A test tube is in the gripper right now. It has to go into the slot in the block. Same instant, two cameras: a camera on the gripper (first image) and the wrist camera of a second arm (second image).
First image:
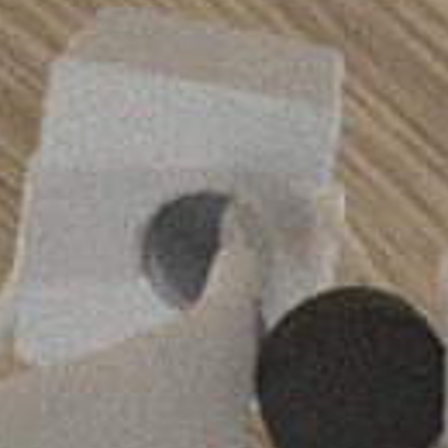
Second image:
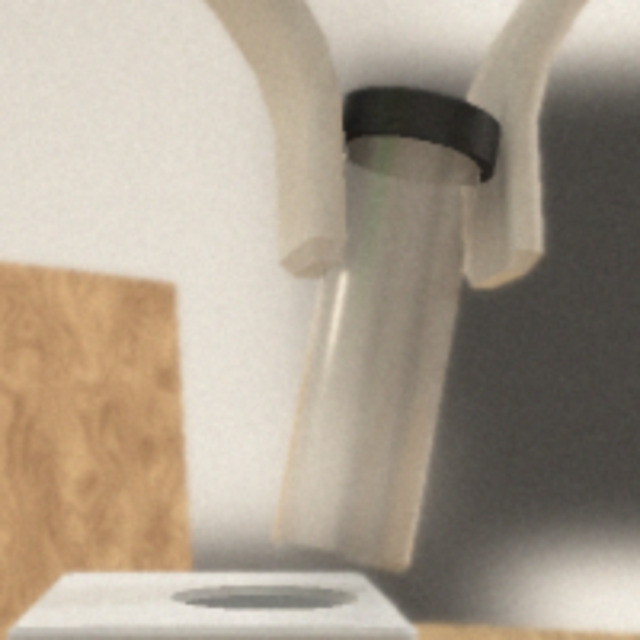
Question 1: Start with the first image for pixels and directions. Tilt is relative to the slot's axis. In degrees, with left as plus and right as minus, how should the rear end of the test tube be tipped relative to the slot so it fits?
+10.5°
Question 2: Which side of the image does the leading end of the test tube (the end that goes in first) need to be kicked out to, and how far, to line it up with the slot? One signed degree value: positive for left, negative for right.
-10.5°
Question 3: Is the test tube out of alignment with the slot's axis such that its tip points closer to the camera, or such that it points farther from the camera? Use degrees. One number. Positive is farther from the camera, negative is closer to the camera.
4.3
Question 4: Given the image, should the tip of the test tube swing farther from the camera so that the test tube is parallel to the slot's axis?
No
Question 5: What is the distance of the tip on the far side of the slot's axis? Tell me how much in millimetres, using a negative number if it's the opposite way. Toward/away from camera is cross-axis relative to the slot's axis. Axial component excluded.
-7.4
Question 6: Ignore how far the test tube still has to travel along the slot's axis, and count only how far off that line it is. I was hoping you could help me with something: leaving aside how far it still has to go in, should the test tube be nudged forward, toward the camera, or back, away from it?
back
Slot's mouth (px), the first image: (207, 259)
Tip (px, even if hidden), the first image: (279, 230)
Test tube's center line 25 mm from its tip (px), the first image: (310, 296)
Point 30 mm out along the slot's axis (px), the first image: (181, 353)
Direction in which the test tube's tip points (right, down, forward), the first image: [-0.21, -0.29, 0.93]
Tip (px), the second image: (338, 560)
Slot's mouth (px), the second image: (264, 596)
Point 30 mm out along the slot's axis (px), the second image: (265, 318)
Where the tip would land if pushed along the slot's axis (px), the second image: (338, 588)
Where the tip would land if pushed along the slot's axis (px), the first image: (280, 221)
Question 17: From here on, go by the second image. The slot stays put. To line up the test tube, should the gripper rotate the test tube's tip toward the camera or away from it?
Rotate the tip 4.8° away from the camera.
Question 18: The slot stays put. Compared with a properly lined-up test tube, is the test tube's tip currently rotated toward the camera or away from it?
The tip is rotated 4.8° toward the camera.
